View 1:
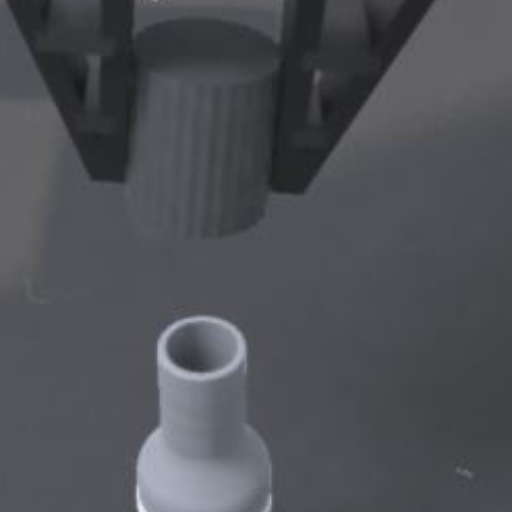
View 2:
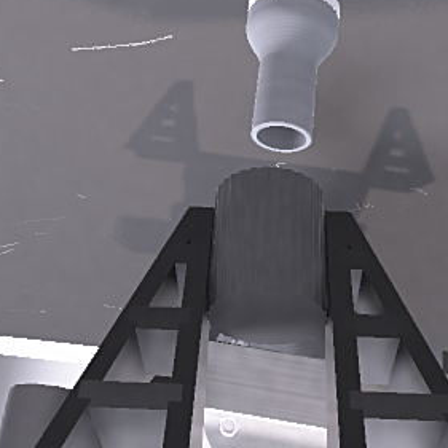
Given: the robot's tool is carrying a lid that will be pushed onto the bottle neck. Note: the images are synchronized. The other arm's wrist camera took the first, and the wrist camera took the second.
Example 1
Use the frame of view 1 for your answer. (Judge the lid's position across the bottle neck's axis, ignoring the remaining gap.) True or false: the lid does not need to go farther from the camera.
True
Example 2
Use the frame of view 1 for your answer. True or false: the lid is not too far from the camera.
False
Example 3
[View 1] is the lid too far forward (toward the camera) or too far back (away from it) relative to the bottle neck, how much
too far back, 9 mm
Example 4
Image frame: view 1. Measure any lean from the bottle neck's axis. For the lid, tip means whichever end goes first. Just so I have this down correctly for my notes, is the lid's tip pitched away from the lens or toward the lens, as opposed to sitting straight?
Toward
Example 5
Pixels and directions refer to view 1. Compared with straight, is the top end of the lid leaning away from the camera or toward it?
Away
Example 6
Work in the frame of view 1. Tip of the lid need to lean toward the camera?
No
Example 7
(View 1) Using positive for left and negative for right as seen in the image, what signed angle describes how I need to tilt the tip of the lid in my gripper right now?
-5°
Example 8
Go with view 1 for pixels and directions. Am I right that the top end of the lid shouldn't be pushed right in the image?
Yes
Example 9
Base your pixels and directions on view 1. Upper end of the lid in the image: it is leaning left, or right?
right
